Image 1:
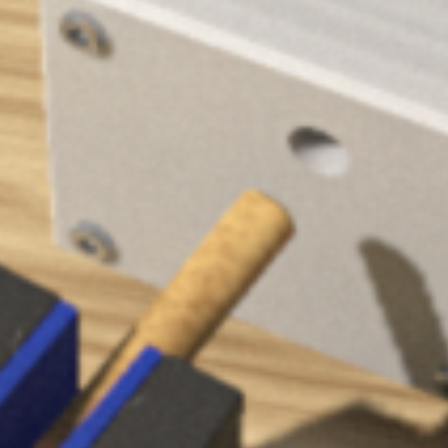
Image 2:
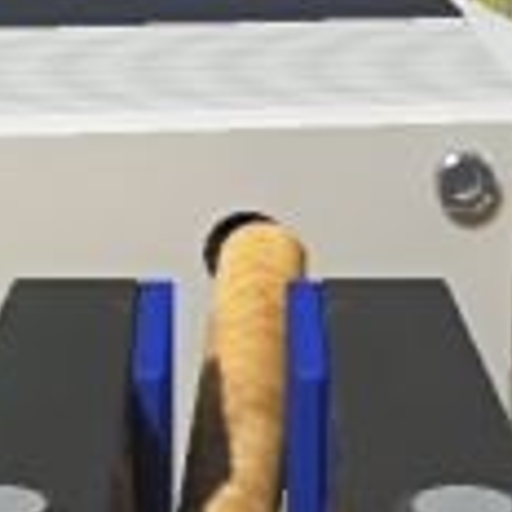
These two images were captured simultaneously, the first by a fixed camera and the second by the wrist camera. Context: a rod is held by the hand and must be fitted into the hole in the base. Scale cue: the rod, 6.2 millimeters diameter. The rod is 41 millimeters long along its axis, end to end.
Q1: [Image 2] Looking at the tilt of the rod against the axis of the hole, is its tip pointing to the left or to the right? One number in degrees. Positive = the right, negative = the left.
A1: 13.4

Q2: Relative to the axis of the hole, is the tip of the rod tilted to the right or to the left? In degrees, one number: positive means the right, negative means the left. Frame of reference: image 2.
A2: 13.4

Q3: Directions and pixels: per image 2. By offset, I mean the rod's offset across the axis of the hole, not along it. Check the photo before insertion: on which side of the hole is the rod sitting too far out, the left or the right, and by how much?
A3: The right, 1.1 mm

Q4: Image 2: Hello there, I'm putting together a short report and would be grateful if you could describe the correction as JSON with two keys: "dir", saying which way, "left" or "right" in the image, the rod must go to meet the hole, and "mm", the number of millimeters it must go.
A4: {"dir": "left", "mm": 1.1}

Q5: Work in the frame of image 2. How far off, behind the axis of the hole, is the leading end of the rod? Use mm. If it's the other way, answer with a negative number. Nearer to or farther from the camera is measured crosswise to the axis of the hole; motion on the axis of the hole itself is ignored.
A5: -2.9

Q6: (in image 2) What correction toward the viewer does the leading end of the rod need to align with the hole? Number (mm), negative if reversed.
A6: -2.9

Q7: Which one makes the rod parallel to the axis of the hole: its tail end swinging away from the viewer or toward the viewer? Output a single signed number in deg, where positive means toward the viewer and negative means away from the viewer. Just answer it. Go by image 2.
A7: 5.6

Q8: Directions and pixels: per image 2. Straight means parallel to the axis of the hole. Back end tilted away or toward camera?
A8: away

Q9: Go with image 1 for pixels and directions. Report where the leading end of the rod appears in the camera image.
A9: (272, 209)

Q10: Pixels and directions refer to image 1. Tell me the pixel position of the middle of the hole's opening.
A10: (318, 151)

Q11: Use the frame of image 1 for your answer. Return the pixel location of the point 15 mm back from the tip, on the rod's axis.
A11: (174, 329)

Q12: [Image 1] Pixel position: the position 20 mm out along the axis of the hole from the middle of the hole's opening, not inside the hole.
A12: (225, 304)

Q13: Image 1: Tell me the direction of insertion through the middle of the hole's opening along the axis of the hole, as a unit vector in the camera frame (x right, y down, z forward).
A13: [0.44, -0.71, 0.55]

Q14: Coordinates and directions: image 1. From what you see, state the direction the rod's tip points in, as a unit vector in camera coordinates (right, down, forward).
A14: [0.59, -0.73, 0.35]

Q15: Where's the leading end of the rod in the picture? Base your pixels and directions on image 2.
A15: (263, 257)

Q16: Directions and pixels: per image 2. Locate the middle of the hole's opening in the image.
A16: (246, 252)

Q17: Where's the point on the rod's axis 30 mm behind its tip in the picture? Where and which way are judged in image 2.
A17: (231, 493)

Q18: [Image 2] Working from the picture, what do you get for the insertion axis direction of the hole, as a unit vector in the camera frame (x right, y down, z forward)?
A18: [-0.11, -0.36, 0.92]

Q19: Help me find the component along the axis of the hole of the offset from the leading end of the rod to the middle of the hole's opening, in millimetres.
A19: 10.4 mm

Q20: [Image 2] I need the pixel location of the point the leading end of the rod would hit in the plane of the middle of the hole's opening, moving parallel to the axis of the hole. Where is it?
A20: (246, 213)

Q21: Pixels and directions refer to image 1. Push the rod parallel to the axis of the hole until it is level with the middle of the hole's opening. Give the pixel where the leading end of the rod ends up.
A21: (319, 130)
